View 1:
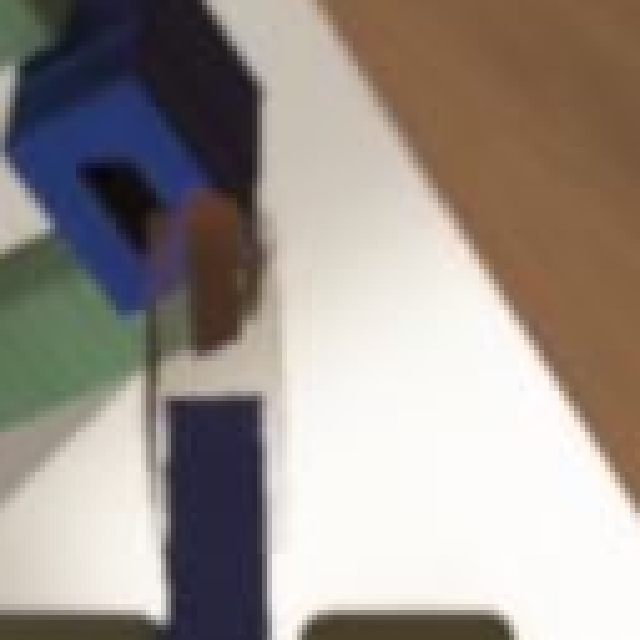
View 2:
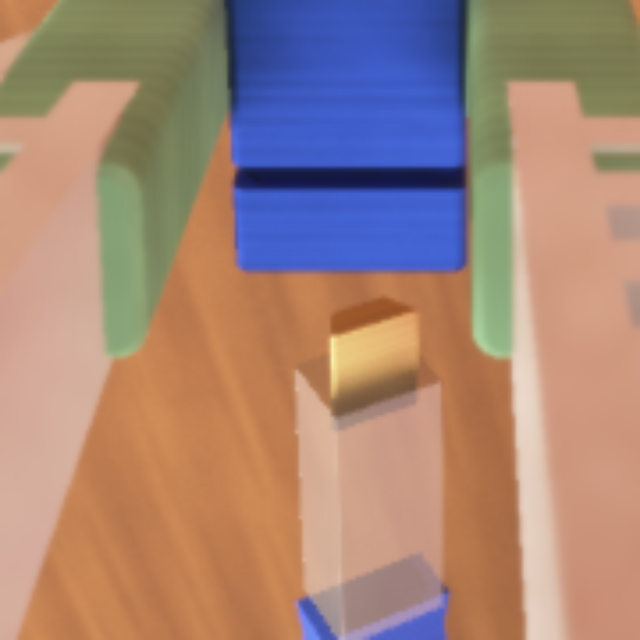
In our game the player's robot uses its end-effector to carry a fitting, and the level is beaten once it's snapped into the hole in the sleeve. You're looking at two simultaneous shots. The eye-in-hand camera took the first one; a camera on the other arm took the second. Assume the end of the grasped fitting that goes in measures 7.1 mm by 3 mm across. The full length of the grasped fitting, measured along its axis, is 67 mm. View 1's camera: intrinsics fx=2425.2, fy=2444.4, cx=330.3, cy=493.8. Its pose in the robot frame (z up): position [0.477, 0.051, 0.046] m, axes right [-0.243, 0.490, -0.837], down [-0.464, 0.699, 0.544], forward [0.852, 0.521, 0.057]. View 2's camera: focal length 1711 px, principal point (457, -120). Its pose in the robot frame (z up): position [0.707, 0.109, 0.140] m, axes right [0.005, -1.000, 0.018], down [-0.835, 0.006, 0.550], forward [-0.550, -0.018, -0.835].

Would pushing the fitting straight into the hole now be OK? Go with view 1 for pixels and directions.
No. Swing the fitting's tail end 2 degrees left, pivoting on its tip. Turn it 29 degrees counterclockwise, as seen from its tail end. Shift the fitting 5.4 mm left and 4.3 mm farther from the camera. Then guide it straight in.
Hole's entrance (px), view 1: (130, 201)
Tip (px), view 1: (214, 235)
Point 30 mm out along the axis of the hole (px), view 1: (98, 474)
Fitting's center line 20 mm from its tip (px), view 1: (217, 418)
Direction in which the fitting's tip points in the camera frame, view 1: [-0.05, -0.57, 0.82]
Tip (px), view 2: (366, 314)
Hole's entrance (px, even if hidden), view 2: (356, 232)
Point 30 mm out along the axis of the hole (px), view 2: (363, 595)
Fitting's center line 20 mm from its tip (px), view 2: (371, 531)
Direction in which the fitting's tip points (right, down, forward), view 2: [0.00, -0.94, -0.35]
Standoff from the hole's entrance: 10.7 mm
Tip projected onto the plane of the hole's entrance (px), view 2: (364, 184)
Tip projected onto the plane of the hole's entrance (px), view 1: (219, 150)
